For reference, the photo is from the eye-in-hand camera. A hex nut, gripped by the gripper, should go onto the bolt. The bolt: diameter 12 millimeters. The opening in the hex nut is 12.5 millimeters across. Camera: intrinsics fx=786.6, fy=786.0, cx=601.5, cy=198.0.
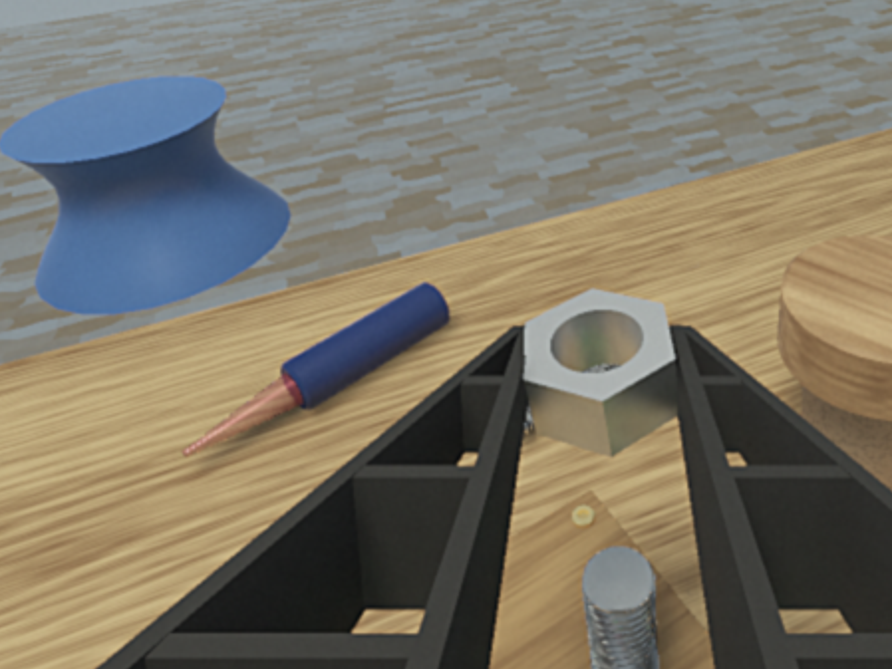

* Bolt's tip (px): [617, 576]
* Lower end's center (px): [605, 395]
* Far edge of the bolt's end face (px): [615, 545]
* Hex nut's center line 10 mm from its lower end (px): [596, 340]
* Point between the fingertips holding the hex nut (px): [601, 339]
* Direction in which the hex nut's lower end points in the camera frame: [0.12, 0.85, 0.51]
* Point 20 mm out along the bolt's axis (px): [611, 493]
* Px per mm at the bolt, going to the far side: 5.8
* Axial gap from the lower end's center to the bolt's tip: 37.6 mm
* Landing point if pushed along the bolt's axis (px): [618, 563]

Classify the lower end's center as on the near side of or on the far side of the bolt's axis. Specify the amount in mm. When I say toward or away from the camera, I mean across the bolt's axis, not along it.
2.2 mm to the far side

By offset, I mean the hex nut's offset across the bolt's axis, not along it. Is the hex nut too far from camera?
Yes
